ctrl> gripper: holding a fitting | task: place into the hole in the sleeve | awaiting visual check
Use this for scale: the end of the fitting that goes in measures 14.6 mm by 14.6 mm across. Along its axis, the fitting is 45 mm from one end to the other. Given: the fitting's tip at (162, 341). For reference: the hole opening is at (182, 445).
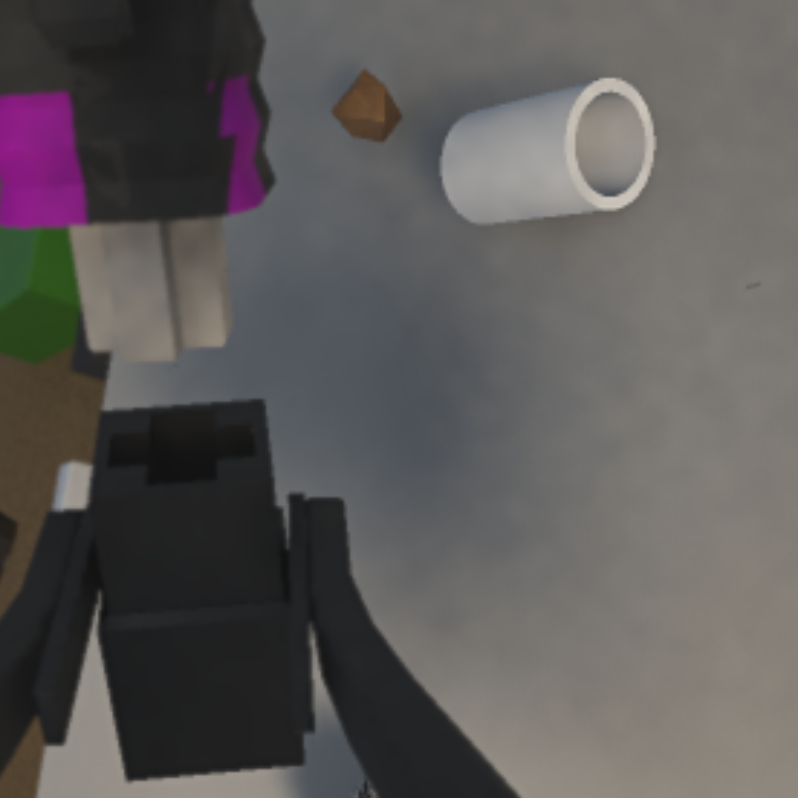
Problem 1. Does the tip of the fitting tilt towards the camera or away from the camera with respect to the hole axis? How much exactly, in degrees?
towards, 8 degrees
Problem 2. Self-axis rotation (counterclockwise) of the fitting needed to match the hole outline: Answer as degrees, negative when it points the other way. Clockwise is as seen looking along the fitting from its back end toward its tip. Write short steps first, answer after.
Across its tip, its midline runs from (99, 344) to (226, 339)
Matched to the hole, that would run from (98, 347) to (227, 336)
So it's rolled about 9° clockwise
So: 9
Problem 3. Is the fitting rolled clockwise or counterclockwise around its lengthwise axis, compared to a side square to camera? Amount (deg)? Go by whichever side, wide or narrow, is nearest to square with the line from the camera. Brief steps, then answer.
Across its tip, its midline runs from (99, 344) to (226, 339)
Square to the camera, that would run from (97, 348) to (227, 334)
So it's rolled about 14° clockwise
So: clockwise, 14 degrees
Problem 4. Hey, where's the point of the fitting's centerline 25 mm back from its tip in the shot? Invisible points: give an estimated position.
(129, 89)
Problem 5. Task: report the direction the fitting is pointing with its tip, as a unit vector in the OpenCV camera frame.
[0.06, 0.88, 0.47]
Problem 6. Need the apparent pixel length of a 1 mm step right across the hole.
8.8
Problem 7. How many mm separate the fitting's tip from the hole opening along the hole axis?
13.0 mm
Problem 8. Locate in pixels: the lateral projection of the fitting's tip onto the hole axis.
(169, 340)
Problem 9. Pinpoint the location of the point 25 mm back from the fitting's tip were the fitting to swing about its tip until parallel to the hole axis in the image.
(132, 95)
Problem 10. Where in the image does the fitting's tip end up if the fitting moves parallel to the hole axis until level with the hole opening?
(176, 446)
